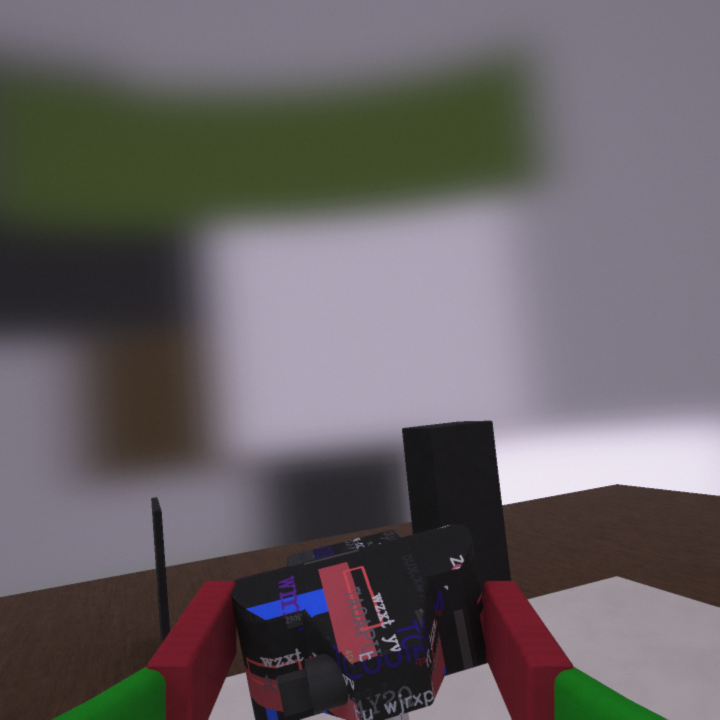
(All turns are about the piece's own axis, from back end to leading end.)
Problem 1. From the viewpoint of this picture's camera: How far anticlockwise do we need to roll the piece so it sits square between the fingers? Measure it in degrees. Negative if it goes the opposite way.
-11
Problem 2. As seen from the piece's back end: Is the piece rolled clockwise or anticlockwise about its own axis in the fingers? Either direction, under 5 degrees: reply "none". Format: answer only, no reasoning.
anticlockwise
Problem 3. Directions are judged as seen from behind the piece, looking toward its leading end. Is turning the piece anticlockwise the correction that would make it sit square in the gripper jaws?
no
